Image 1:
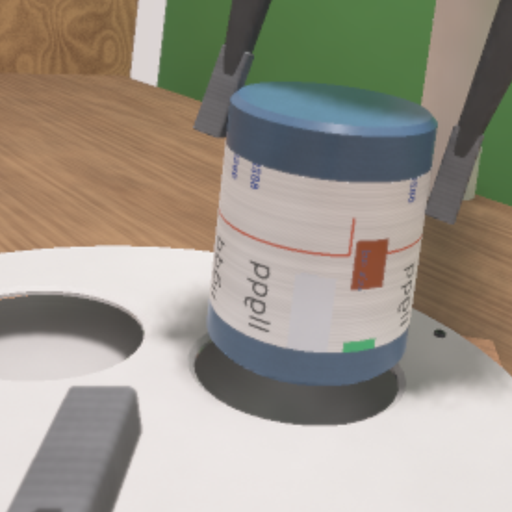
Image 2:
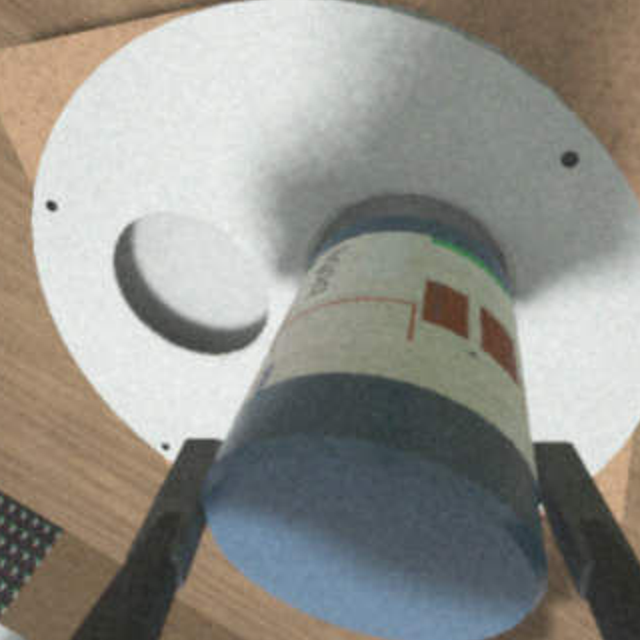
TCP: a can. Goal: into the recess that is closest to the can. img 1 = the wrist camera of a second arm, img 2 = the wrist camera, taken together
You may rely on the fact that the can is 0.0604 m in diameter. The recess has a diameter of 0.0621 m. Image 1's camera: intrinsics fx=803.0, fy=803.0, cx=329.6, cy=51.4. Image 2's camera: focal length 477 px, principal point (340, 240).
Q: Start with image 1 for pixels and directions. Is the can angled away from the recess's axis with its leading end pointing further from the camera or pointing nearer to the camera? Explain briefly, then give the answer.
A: If it were straight, the can would be seen about 66° from end-on
It's seen about 63° from end-on
Its rear end leans 66 - 63 = 3° nearer to the camera, so its leading end points further from the camera
Final answer: Further
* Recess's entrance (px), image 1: (297, 365)
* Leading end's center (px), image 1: (306, 334)
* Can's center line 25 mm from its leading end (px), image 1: (316, 255)
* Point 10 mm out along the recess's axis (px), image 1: (301, 333)
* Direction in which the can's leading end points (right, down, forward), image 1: [-0.12, 0.98, 0.14]
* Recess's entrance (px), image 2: (405, 286)
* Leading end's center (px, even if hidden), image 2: (405, 301)
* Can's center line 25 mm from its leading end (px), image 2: (395, 363)
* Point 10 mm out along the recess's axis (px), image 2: (401, 304)
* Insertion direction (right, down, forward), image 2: [0.23, -0.46, 0.86]
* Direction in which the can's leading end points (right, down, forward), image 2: [0.22, -0.51, 0.83]
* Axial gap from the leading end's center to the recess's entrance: 9.7 mm
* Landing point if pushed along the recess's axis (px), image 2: (409, 284)
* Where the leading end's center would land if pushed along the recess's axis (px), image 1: (302, 364)
